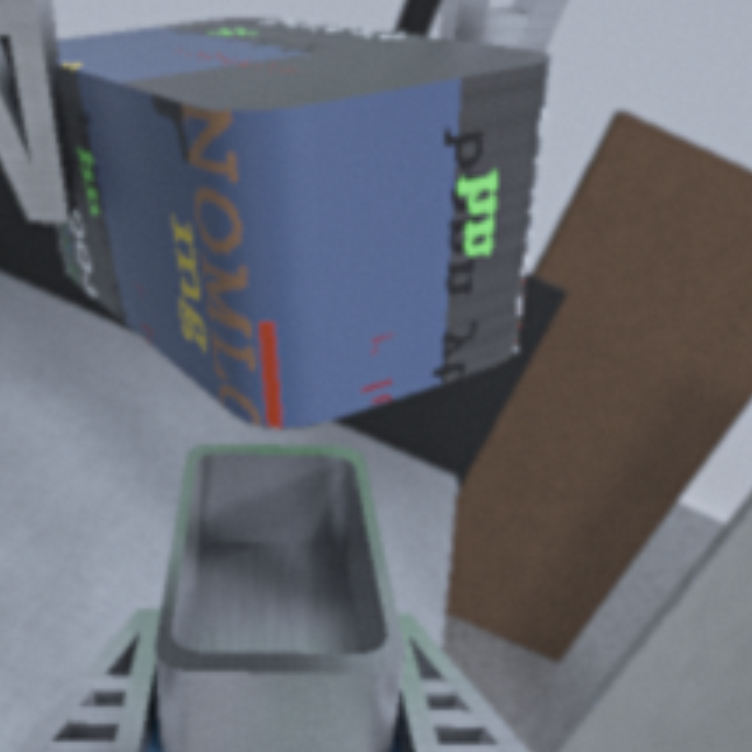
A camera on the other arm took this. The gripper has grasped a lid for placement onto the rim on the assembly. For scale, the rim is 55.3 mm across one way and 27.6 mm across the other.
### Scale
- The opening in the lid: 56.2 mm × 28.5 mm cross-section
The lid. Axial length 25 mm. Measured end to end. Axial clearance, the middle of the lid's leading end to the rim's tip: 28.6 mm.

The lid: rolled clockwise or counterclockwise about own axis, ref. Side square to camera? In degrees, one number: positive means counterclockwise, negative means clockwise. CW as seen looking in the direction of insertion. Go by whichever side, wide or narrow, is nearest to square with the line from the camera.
26
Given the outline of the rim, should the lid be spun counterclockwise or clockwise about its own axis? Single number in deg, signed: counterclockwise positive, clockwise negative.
-28
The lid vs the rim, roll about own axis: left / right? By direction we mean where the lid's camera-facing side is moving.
Right
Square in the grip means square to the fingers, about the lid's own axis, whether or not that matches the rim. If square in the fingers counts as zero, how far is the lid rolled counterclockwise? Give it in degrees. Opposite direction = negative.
27
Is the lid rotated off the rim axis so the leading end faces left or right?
Right
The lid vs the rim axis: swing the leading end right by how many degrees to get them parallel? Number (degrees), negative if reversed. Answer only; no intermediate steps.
-6
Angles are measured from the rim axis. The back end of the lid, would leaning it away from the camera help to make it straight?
Yes
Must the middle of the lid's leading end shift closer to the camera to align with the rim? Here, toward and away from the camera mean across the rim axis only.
Yes
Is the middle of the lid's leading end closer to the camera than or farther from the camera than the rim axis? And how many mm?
Farther, 5.2 mm
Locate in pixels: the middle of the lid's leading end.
(262, 302)
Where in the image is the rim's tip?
(278, 535)
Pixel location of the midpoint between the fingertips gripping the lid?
(250, 217)
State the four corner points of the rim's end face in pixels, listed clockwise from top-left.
(188, 442), (361, 447), (410, 674), (150, 671)
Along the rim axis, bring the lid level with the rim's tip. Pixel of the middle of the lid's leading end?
(258, 515)
